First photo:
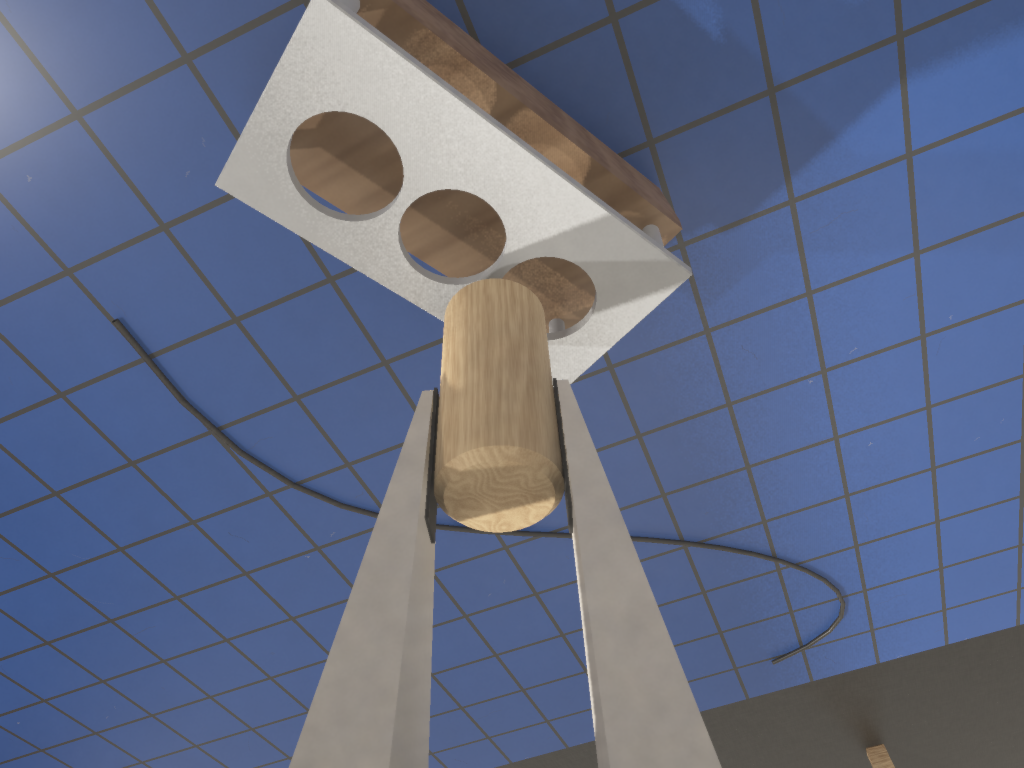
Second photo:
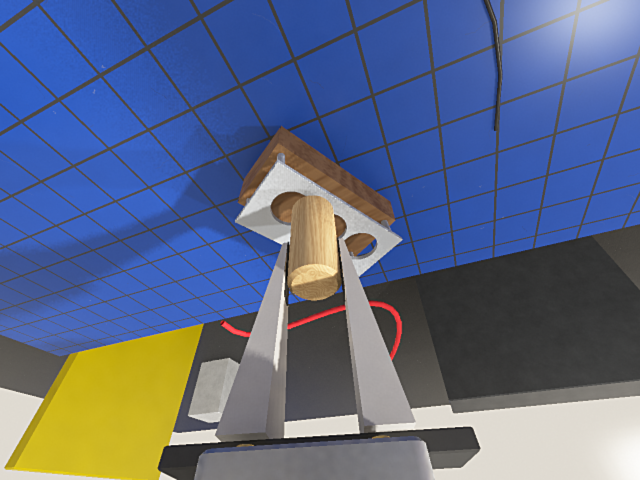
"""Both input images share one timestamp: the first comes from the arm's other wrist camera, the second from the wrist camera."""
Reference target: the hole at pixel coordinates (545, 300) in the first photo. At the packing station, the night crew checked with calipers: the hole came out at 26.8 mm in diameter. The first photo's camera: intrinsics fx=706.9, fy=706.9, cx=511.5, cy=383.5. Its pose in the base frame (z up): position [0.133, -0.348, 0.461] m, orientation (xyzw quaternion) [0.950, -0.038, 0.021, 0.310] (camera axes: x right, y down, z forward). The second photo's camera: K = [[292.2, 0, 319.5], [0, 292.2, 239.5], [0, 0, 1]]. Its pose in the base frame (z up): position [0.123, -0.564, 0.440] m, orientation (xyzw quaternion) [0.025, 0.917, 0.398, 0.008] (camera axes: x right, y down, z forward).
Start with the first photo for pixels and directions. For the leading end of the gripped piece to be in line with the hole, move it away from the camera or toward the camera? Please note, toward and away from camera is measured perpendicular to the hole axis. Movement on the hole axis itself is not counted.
Toward

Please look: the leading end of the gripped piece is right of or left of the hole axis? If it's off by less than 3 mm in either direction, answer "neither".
Left

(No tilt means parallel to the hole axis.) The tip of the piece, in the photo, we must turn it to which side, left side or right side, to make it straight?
right
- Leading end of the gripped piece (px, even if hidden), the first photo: [494, 316]
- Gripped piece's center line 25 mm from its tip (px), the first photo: [496, 379]
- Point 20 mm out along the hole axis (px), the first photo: [547, 348]
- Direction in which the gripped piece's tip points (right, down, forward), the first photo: [-0.03, -0.66, 0.75]
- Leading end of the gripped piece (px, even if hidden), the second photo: [312, 211]
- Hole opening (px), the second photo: [291, 209]
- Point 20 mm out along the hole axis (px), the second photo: [291, 228]
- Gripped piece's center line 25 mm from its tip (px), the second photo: [313, 237]
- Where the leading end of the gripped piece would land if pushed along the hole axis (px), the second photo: [312, 206]
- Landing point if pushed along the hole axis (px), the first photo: [495, 304]
